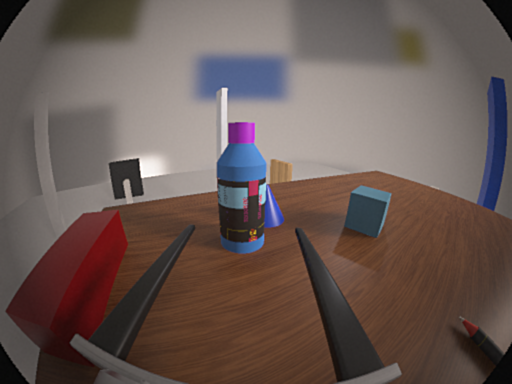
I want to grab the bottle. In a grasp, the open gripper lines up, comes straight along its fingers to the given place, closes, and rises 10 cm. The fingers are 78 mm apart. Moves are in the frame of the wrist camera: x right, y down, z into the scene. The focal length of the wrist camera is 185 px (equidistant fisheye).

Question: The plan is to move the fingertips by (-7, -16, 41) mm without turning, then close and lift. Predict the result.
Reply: The fingers miss it, and close on air.

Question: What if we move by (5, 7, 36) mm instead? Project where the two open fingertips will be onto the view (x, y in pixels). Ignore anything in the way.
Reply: (212, 227) and (292, 229)

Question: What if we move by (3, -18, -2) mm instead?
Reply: (197, 204) and (300, 206)

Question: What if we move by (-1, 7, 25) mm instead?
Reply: (203, 229) and (287, 231)

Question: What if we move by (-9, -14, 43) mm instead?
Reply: (199, 205) and (276, 207)
